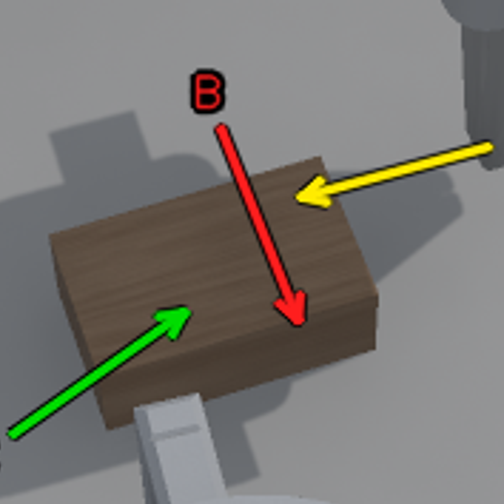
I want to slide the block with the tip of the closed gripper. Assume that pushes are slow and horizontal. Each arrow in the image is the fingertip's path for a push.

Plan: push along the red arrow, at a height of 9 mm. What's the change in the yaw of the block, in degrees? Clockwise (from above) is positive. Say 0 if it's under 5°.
51
